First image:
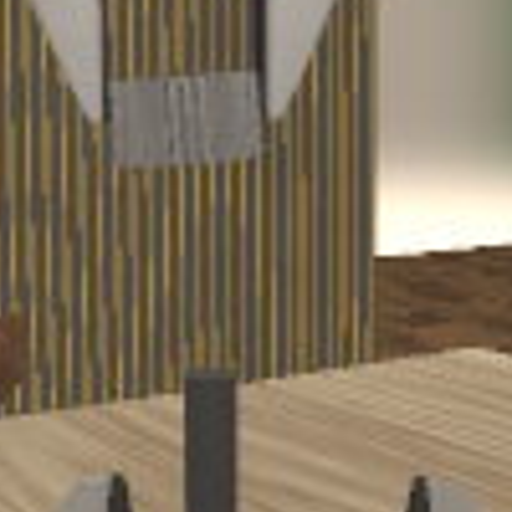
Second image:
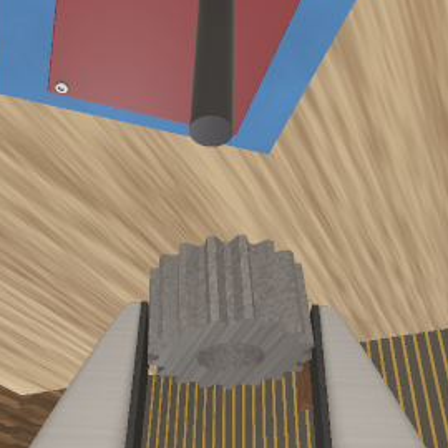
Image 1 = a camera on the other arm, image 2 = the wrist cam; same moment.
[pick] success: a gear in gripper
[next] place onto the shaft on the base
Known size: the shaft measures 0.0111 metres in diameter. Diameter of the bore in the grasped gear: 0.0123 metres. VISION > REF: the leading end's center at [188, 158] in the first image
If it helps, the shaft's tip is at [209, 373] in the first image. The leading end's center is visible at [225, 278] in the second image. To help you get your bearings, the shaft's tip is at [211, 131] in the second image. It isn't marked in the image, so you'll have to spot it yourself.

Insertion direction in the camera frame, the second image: [0.04, -0.79, 0.61]
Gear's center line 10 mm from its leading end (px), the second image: [228, 325]
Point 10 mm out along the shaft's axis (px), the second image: [209, 161]
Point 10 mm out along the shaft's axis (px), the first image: [209, 326]
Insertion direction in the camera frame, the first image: [0.01, 0.99, 0.13]
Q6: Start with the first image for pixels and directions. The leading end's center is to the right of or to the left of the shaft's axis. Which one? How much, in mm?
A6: 3.8 mm left
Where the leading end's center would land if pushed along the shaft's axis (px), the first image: [191, 379]
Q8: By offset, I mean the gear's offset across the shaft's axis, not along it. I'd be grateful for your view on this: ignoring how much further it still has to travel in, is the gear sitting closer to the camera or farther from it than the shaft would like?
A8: closer
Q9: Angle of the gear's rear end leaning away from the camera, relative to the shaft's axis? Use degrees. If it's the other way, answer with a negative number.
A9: -1.2
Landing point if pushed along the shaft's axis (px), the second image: [228, 117]
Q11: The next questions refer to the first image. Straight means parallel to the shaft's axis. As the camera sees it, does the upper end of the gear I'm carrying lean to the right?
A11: No
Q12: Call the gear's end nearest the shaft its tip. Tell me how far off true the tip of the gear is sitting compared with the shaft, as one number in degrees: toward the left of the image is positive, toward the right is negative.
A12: -3.7°
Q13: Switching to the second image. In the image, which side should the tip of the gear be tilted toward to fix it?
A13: Right
